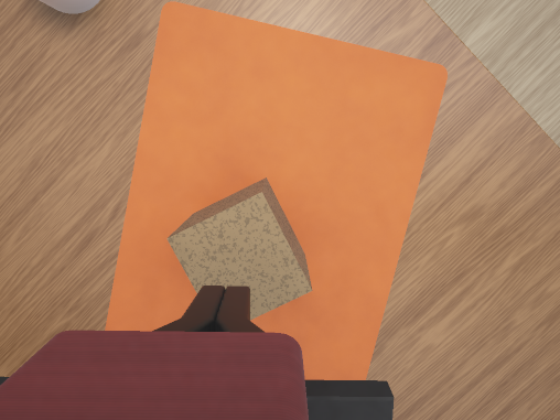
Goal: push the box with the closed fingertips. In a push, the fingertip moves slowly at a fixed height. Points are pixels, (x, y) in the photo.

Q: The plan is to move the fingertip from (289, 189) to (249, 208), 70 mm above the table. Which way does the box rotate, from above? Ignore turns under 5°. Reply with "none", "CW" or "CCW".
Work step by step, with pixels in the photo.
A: In the photo, it goes mostly left.
The center of mass is at (245, 247). Projected to the push's height, it's at (241, 261).
The push's line passes above the center of mass.
Pushing left, above the center of mass, turns it counterclockwise.
Answer: CCW
